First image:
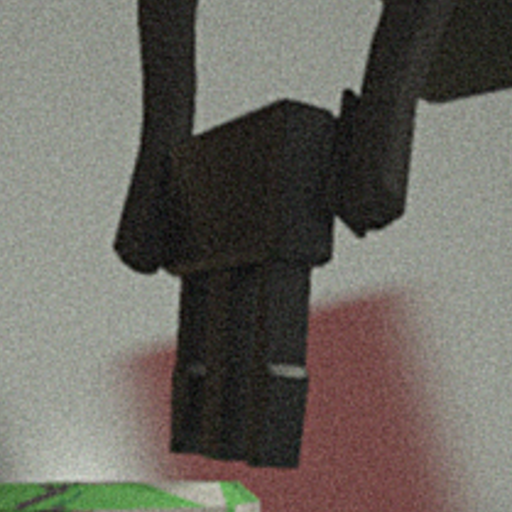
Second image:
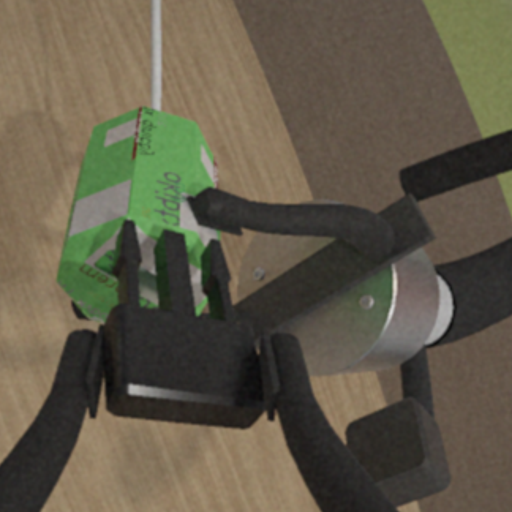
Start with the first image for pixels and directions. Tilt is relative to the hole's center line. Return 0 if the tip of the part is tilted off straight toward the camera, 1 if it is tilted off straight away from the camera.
1
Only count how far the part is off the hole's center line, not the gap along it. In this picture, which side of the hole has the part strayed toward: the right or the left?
It has strayed toward the right.
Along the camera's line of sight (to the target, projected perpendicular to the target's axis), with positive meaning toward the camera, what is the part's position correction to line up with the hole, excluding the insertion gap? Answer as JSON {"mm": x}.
{"mm": 7.8}
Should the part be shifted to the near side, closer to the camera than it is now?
Yes
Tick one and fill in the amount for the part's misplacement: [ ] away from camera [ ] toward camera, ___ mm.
Away from camera, 7.8 mm
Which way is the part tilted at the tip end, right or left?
Left
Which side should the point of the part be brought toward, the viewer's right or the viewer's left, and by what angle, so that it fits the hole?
The viewer's right, 4°
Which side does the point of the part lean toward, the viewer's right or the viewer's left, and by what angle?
The viewer's left, 4°
